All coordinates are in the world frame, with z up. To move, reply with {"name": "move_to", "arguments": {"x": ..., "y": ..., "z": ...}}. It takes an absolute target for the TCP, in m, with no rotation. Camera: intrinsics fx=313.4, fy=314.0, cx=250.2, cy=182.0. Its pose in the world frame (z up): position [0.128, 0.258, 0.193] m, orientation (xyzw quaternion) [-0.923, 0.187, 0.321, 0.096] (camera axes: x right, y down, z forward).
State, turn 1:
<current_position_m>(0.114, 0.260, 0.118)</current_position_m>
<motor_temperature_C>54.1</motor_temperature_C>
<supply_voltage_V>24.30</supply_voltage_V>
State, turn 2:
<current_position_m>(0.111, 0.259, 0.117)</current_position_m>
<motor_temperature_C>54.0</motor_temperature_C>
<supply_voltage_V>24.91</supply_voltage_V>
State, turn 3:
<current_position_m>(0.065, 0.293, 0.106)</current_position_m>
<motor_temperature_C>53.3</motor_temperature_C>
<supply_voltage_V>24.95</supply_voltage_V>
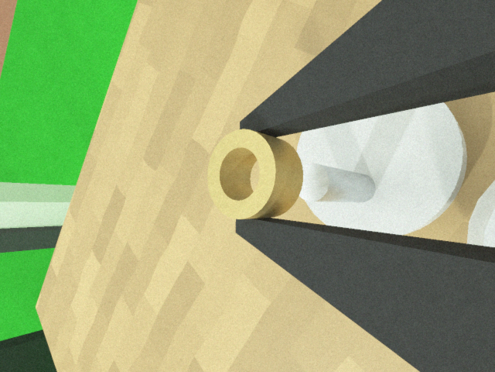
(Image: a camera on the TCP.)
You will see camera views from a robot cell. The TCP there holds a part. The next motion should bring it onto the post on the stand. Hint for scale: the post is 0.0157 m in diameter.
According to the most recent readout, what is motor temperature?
53.3 C
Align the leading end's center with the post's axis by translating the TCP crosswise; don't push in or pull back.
{"name": "move_to", "arguments": {"x": 0.066, "y": 0.292, "z": 0.106}}
